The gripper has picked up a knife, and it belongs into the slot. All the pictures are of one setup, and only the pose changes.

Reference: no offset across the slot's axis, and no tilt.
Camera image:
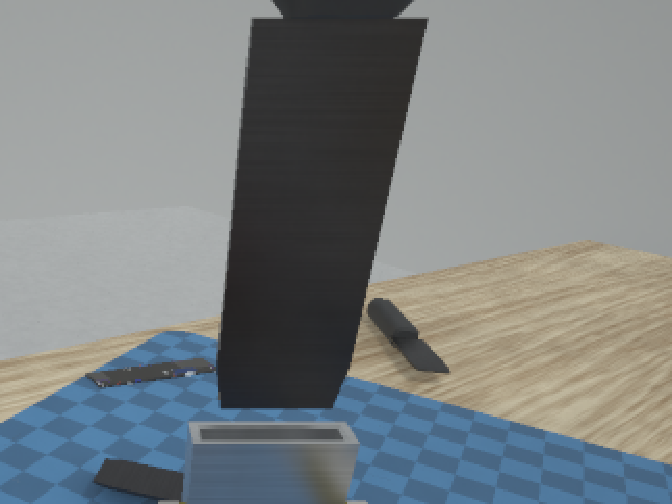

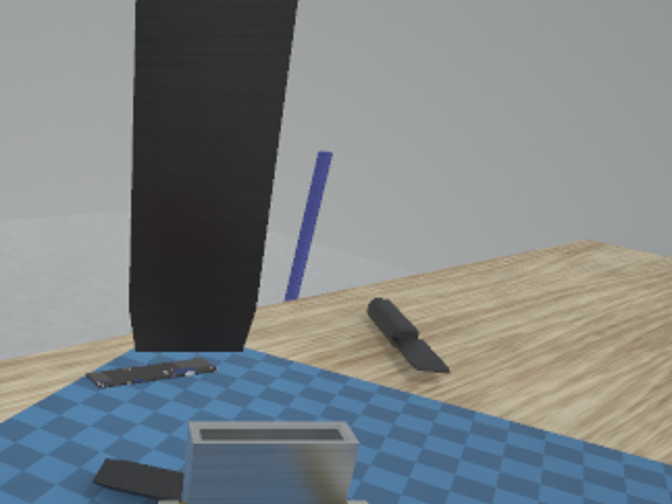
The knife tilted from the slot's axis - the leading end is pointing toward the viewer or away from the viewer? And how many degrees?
Away, 1°
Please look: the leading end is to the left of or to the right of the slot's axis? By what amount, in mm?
Left, 16.3 mm
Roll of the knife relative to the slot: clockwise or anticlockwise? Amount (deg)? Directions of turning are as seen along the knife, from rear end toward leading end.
0°
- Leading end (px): (188, 351)
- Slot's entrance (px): (271, 432)
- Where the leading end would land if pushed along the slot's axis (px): (184, 407)

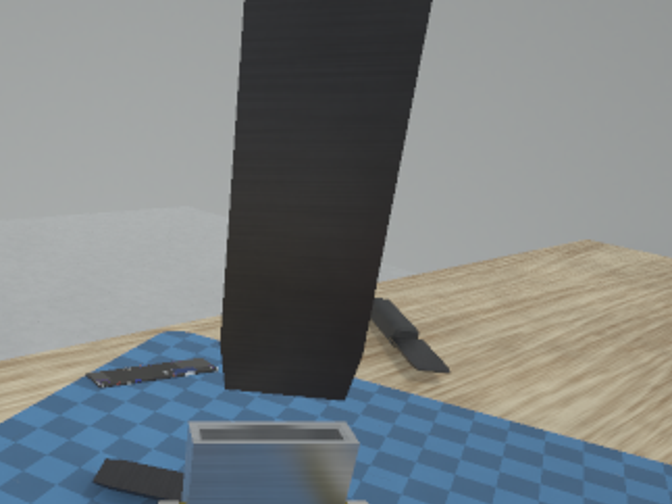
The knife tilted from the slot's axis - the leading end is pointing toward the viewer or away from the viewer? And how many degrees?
Toward, 1°
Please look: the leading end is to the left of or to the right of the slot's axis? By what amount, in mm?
Right, 1.0 mm
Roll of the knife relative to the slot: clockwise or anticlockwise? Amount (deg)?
Clockwise, 17°
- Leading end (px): (283, 394)
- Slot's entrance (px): (271, 432)
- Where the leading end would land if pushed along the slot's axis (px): (275, 441)

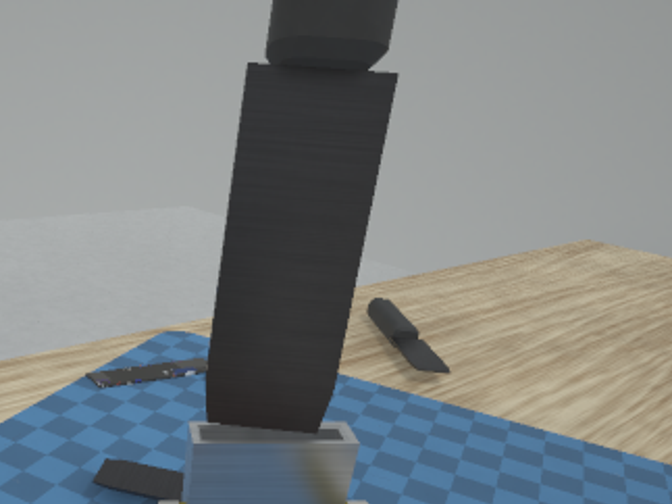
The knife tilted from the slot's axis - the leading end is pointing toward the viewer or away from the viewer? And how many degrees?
Toward, 15°
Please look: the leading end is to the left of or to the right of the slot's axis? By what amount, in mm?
Left, 1.9 mm
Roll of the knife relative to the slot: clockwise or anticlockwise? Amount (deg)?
Clockwise, 6°
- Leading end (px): (261, 428)
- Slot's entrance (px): (271, 432)
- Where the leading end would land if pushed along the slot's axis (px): (260, 432)

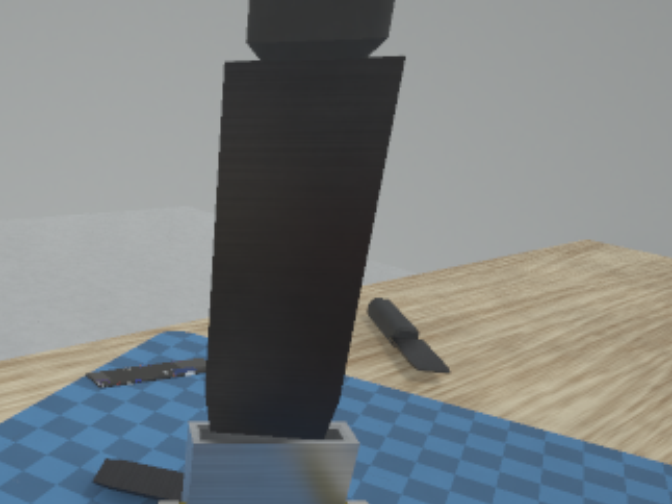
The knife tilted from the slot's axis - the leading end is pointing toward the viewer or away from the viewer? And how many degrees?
Away, 1°
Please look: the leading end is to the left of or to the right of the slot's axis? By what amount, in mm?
Left, 0.9 mm
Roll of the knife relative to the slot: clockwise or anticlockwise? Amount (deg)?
Clockwise, 12°
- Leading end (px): (265, 435)
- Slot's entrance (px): (271, 432)
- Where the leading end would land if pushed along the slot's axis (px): (265, 437)

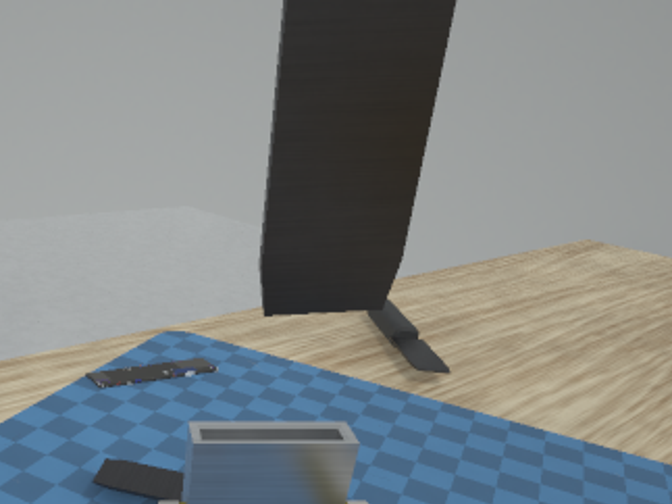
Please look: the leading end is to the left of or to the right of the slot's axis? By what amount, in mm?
Right, 4.9 mm
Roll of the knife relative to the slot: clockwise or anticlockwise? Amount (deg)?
Anticlockwise, 3°
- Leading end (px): (322, 312)
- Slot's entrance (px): (271, 432)
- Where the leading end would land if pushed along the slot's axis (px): (300, 427)

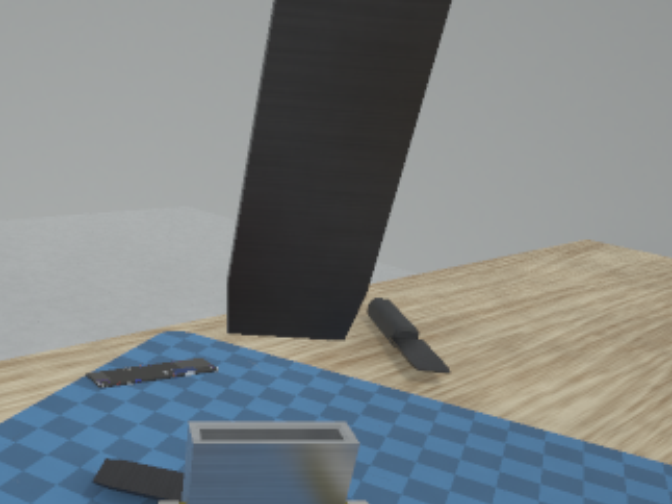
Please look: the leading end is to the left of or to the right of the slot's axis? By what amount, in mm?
Left, 0.3 mm
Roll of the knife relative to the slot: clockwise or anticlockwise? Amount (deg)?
0°
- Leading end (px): (285, 336)
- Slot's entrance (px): (271, 432)
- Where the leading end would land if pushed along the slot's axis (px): (270, 429)

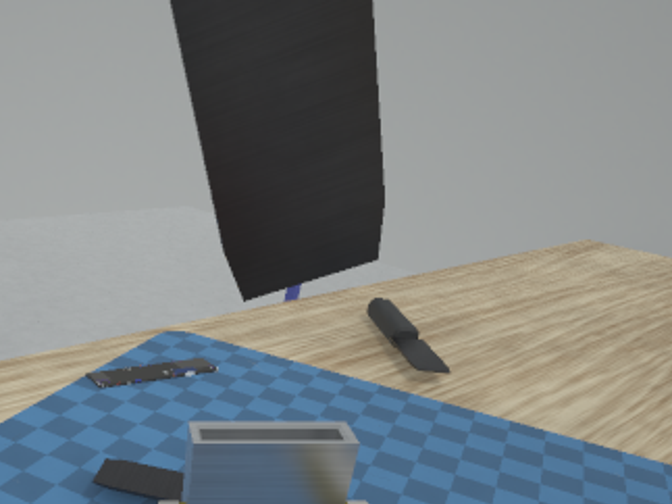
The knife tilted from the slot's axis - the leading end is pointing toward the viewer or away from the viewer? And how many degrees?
Away, 9°
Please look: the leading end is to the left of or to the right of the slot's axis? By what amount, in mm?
Right, 1.8 mm
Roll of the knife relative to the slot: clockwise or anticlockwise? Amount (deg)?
0°
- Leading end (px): (309, 280)
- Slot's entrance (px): (271, 432)
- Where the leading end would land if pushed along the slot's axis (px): (279, 449)
